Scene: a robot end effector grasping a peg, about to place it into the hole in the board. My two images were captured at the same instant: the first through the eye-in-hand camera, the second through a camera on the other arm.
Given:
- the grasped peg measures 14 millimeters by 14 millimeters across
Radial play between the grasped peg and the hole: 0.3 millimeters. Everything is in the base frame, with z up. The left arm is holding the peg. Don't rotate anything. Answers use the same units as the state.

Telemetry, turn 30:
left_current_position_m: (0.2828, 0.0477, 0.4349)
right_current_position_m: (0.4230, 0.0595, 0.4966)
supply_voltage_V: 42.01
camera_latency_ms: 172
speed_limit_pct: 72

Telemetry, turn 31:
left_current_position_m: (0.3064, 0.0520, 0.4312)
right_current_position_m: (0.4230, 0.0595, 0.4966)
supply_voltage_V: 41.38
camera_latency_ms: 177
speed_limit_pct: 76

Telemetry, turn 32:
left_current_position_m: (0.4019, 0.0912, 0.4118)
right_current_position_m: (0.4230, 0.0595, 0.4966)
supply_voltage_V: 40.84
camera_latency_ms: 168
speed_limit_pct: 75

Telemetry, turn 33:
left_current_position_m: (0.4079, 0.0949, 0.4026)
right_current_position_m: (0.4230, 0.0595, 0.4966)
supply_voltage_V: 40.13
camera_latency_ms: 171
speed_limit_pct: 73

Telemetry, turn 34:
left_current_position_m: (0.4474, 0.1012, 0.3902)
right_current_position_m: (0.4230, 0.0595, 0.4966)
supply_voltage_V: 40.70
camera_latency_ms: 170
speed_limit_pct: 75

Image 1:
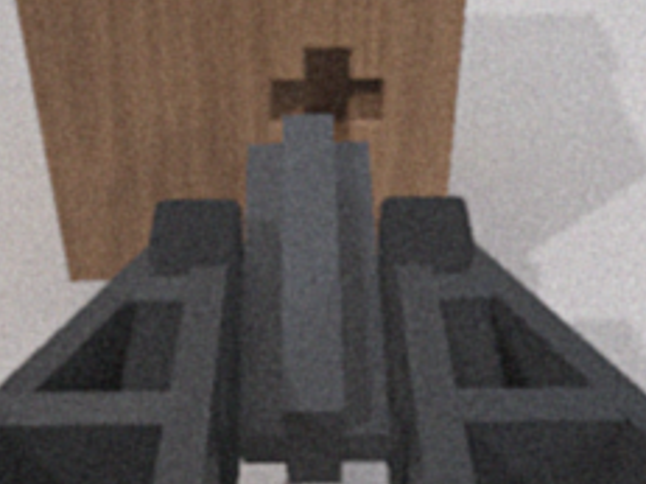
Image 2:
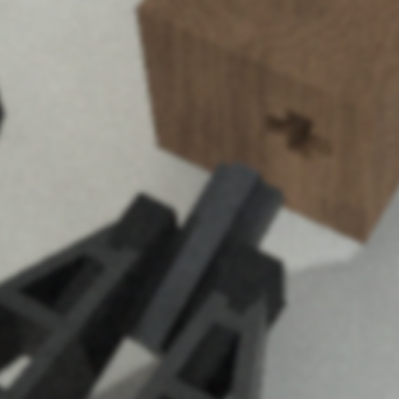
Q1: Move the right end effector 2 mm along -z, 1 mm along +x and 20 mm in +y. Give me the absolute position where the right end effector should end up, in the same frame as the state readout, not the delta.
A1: (0.4240, 0.0795, 0.4946)

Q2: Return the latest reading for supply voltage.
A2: 40.70 V
